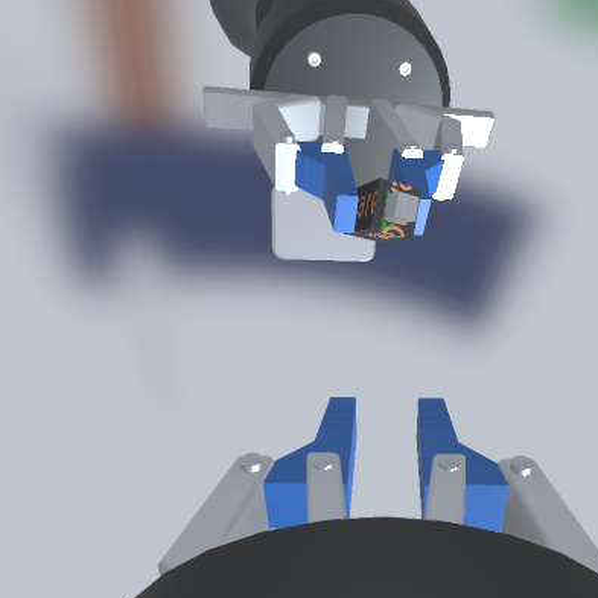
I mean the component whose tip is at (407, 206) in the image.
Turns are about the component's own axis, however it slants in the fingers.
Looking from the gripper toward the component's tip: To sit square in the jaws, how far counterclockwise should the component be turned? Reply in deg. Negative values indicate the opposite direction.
-10.1
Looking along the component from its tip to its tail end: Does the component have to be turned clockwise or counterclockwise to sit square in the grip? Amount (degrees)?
Counterclockwise, 10.1°
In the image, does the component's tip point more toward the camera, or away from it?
Toward
